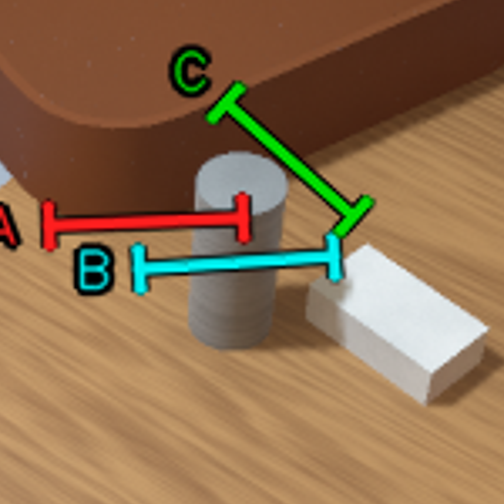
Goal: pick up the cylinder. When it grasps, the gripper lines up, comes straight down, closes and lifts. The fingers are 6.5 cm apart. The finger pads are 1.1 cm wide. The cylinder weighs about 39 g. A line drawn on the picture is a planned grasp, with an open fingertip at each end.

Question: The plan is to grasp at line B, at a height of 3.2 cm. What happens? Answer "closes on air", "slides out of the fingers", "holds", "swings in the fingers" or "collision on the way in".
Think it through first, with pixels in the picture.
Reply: Open fingertips: (139, 269) and (334, 256)
Way in: clear.
The fingers overlap it by 3.2 cm from their tips.
Width at the pads: 2.8 cm
Once gripped, the pads press on it head-on.
Weight: about 39 g
Center of mass: (235, 254), 0.4 cm horizontally from the middle of where it's gripped
The pads can hold that.
Answer: holds
